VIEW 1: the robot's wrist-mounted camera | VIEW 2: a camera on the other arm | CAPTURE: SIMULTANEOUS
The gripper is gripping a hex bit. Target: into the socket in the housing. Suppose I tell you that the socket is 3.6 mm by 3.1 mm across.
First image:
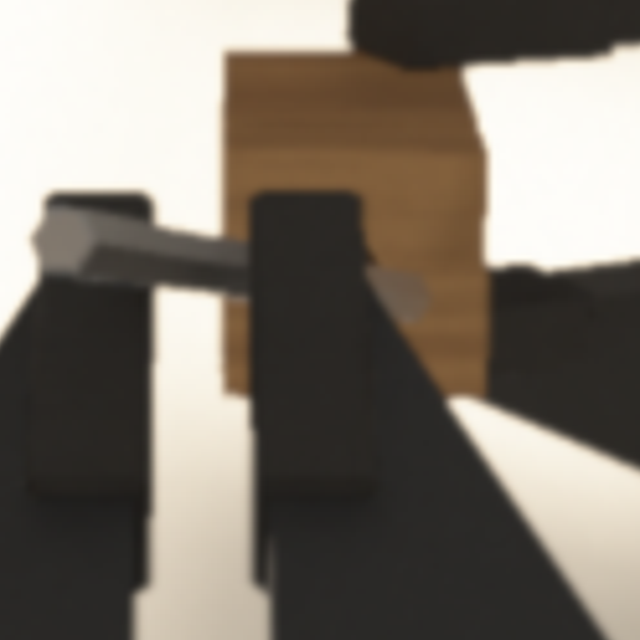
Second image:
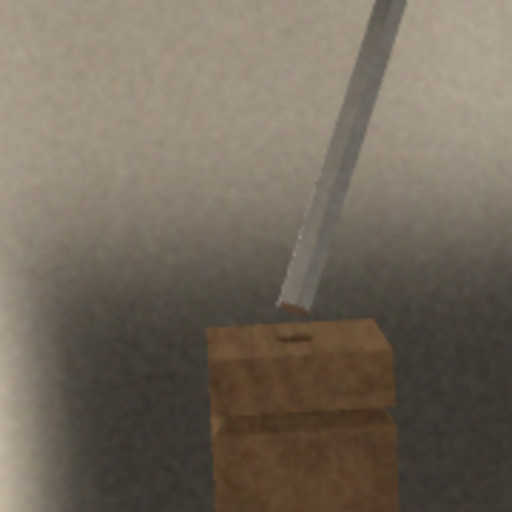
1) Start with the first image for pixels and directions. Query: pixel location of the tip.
(408, 298)
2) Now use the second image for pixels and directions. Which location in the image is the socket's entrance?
(295, 338)
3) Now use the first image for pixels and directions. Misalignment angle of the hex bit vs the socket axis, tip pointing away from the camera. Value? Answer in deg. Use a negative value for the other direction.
25
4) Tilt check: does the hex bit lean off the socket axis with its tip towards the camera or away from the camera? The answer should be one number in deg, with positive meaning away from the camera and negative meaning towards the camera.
25
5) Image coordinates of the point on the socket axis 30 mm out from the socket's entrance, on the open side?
(386, 487)
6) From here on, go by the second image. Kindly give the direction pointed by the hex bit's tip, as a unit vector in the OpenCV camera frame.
[-0.29, 0.93, -0.22]
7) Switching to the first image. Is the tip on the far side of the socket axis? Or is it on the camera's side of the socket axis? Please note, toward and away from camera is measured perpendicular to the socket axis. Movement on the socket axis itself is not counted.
Far side
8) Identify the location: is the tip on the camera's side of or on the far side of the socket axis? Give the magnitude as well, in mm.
0.8 mm to the far side
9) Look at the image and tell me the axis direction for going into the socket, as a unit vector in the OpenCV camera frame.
[0.00, -0.10, 1.00]
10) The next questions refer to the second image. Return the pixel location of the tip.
(292, 309)
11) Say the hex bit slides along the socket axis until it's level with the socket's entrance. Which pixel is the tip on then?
(294, 344)
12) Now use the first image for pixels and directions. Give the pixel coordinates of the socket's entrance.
(355, 275)
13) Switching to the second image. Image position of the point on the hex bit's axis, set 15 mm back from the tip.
(345, 142)
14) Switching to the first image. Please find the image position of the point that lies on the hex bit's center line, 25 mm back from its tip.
(279, 276)
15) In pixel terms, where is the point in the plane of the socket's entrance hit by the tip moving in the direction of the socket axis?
(404, 280)
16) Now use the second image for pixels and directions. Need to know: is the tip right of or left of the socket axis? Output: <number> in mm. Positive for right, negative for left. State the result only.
-0.1
